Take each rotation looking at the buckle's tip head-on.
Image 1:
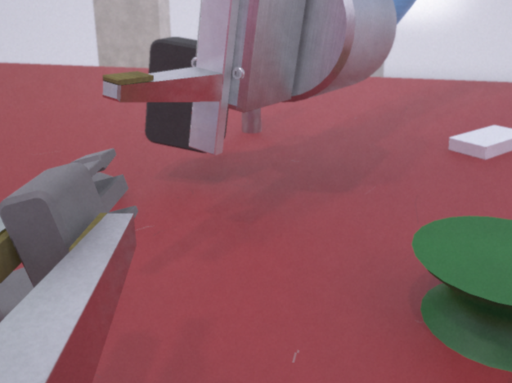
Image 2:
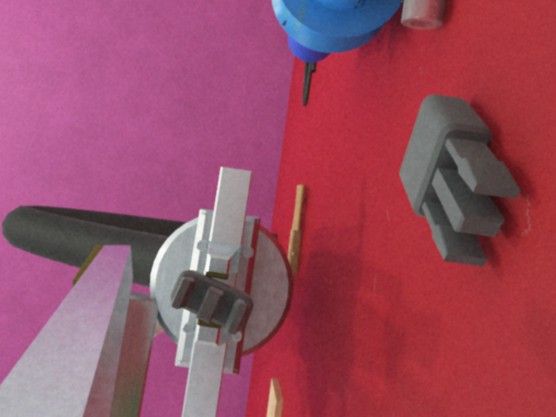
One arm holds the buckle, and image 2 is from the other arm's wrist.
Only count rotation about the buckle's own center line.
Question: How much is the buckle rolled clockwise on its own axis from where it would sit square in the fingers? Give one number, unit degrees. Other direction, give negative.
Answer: 15

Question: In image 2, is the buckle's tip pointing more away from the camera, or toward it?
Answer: toward

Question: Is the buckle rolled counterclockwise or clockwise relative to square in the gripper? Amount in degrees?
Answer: 15° clockwise
